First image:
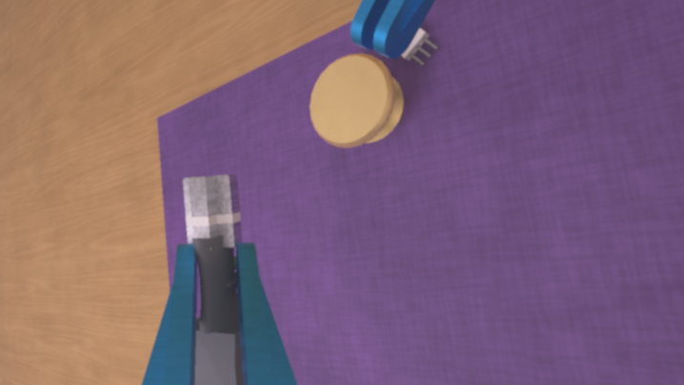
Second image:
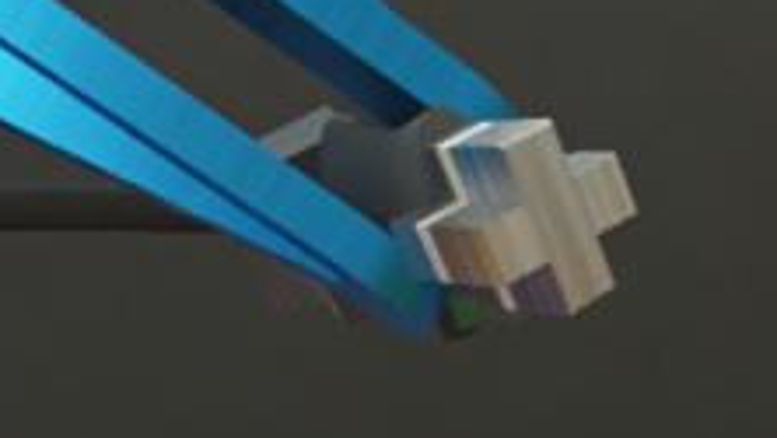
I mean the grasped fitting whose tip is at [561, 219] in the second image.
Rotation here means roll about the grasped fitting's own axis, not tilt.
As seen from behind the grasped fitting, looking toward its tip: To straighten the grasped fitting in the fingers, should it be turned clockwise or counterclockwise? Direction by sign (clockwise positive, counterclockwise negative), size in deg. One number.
+28
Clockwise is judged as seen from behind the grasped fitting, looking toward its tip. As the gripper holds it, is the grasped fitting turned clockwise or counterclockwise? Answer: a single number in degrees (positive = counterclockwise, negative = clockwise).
+28
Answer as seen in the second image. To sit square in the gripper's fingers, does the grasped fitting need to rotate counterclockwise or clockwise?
counterclockwise
